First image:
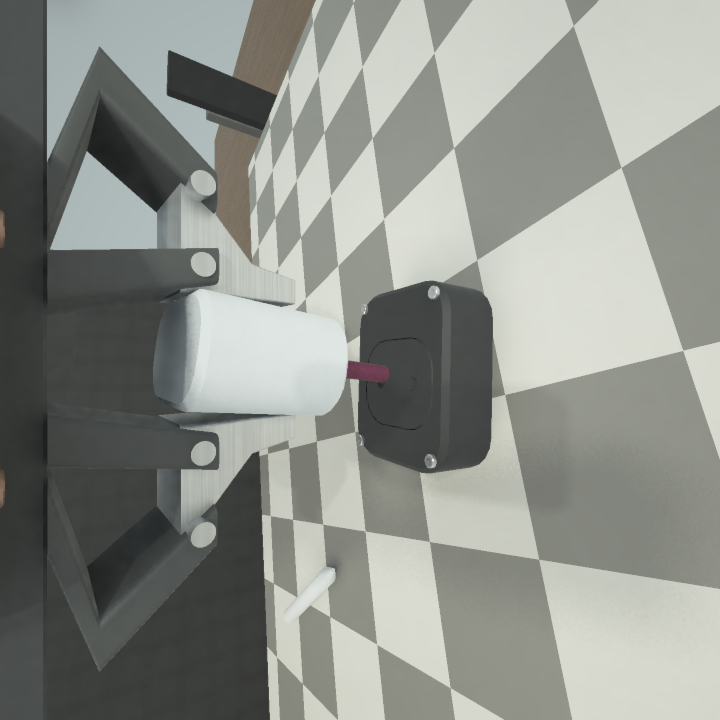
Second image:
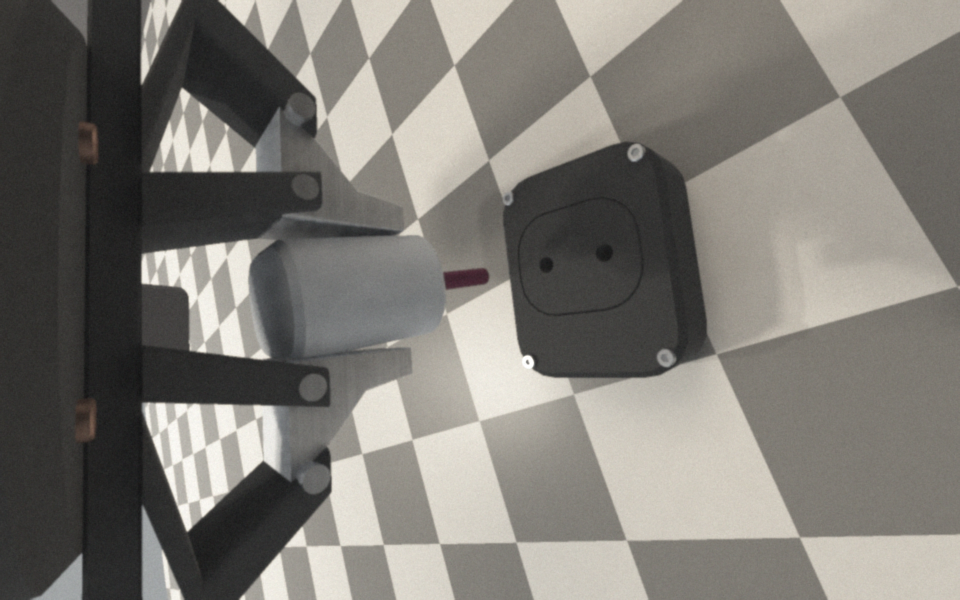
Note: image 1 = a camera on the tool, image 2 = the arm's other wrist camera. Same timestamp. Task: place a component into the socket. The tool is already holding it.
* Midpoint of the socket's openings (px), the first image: [395, 382]
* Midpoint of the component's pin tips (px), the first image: [361, 372]
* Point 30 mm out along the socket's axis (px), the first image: [319, 381]
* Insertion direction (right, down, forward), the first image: [0.85, 0.04, 0.53]
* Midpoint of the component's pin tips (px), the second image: [462, 280]
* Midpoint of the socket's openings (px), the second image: [573, 259]
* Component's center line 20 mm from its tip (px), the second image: [398, 288]
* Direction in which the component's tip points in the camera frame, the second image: [0.75, -0.12, 0.65]
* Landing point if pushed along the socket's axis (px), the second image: [519, 280]
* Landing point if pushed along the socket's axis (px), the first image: [433, 374]

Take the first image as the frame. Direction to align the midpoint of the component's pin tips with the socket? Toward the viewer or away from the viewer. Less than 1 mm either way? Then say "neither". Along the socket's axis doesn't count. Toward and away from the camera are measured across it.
Away

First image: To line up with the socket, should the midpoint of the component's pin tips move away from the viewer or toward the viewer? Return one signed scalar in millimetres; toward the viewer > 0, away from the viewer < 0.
-20.1

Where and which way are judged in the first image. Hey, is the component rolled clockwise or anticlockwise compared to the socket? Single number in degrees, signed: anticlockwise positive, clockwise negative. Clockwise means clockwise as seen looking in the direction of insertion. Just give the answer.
-1.1

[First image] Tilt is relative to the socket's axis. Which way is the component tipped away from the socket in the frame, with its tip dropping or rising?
dropping

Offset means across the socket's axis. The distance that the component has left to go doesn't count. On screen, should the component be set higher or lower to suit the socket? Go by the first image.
lower

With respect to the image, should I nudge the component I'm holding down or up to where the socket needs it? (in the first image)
down

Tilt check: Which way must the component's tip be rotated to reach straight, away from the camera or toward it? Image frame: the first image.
The tip must be rotated 8.7° toward the camera.

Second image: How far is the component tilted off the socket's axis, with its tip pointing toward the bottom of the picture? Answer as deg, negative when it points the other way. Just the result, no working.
-5.8

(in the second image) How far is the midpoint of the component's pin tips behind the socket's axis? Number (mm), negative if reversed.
19.1

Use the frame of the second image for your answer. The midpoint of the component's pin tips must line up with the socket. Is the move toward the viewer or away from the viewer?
Toward
